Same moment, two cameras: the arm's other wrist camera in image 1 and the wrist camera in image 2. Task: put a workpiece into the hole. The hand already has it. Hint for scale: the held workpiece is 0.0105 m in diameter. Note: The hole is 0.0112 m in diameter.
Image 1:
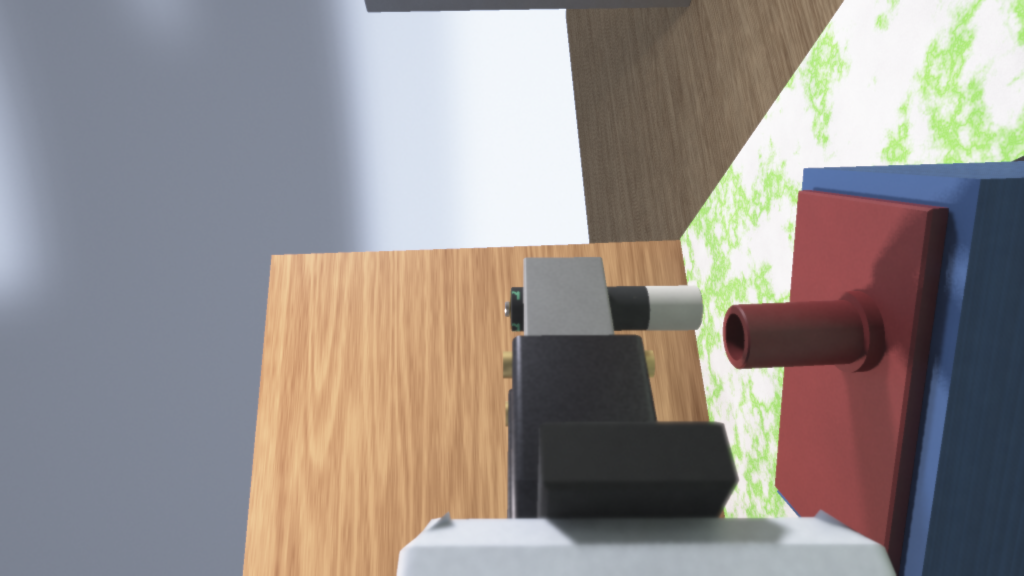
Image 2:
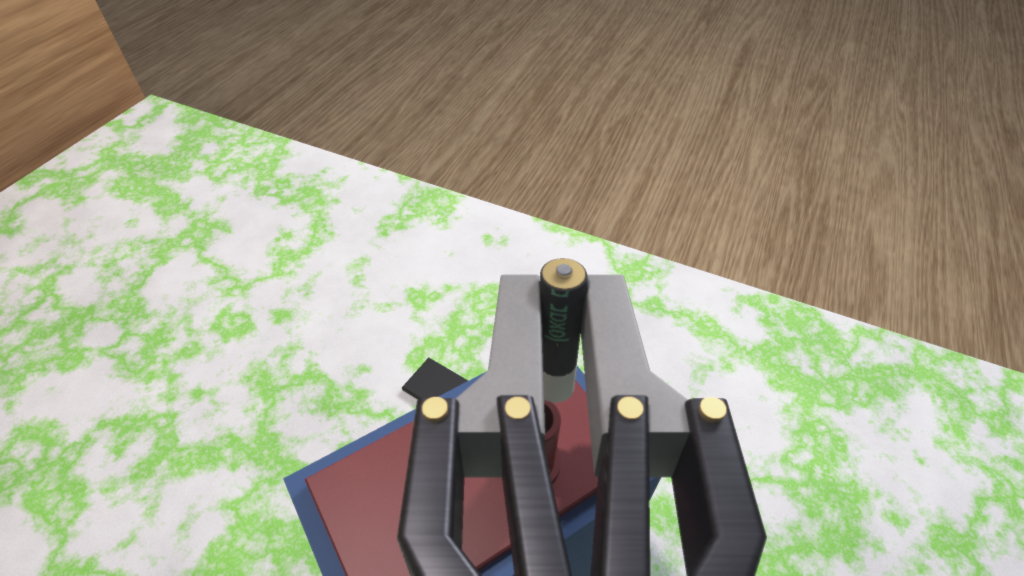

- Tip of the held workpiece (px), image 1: [697, 307]
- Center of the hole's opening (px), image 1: [734, 336]
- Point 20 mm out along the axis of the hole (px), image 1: [651, 340]
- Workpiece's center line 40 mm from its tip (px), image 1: [527, 309]
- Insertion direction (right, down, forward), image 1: [1.00, -0.04, 0.05]
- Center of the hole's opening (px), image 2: [533, 418]
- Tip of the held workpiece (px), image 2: [555, 387]
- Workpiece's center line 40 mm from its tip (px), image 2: [562, 285]
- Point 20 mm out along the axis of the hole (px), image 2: [536, 380]
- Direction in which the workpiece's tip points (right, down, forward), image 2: [0.00, 0.69, 0.72]
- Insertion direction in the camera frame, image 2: [-0.02, 0.64, 0.76]
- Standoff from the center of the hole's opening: 9.0 mm
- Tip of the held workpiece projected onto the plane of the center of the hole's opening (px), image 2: [552, 403]
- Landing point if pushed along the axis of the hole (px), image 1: [734, 306]
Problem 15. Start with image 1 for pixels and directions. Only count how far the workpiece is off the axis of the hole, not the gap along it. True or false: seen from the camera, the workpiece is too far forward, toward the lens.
True
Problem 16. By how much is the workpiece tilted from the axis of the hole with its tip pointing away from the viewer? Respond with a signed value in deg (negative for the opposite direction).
-3
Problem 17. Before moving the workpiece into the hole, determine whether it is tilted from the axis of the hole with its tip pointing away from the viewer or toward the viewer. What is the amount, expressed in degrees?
Toward, 3°
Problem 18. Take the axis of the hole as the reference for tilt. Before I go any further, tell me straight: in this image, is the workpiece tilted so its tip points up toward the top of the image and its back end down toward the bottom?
No
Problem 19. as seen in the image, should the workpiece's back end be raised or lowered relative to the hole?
it should be lowered.
